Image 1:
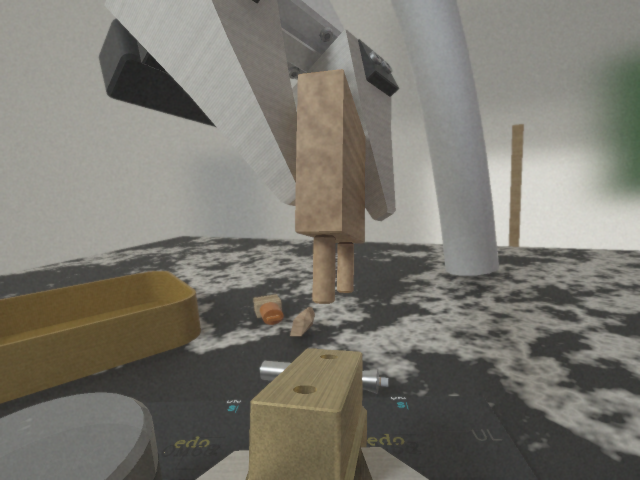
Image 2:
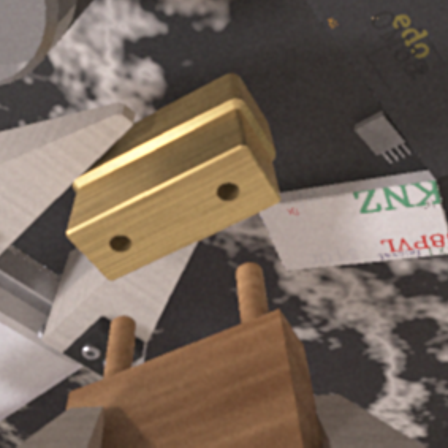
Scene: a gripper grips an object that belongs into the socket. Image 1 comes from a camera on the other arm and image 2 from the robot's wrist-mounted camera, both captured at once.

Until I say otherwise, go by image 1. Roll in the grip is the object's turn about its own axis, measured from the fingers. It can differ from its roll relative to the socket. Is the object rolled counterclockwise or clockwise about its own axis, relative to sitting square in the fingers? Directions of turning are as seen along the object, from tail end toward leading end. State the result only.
counterclockwise

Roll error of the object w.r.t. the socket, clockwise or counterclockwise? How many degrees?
clockwise, 1.6°

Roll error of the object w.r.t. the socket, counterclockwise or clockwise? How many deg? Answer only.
clockwise, 1.6°

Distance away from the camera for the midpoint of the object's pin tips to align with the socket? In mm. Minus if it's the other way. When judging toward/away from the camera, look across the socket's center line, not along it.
0.2

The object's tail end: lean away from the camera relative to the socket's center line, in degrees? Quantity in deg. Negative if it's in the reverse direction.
-0.7

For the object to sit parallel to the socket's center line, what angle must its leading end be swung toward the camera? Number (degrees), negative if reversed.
0.7
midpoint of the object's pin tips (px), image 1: (336, 296)
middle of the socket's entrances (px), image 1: (318, 370)
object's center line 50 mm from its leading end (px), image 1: (338, 112)
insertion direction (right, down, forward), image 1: [-0.02, 1.00, -0.07]
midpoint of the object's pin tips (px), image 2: (185, 296)
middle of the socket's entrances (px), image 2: (173, 218)
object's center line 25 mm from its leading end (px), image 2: (184, 422)
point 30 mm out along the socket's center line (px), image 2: (171, 331)
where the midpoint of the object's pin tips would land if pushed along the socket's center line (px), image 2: (184, 229)
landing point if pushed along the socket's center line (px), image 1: (335, 371)

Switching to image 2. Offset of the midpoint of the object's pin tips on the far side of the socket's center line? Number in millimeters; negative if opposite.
3.3

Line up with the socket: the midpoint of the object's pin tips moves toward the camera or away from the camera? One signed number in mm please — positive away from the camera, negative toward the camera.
-3.3

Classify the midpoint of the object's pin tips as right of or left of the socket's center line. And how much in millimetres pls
right, 2.6 mm

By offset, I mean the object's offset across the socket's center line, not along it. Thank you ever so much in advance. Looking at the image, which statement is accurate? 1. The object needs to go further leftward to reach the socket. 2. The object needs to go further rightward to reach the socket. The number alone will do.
1
